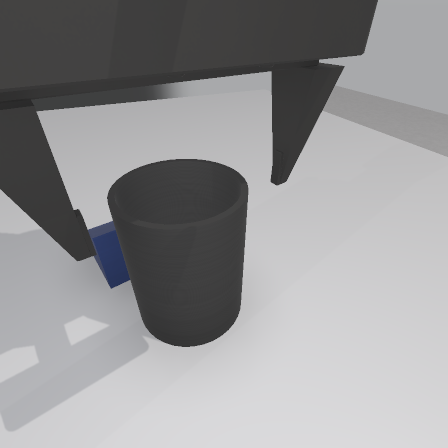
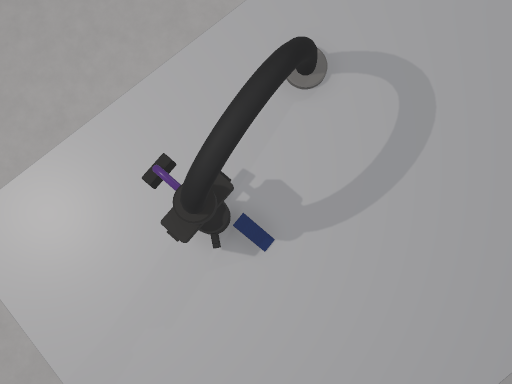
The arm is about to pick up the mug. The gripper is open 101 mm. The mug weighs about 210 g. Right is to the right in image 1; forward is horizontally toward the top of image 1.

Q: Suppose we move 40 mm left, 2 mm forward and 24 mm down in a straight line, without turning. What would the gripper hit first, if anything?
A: The mug
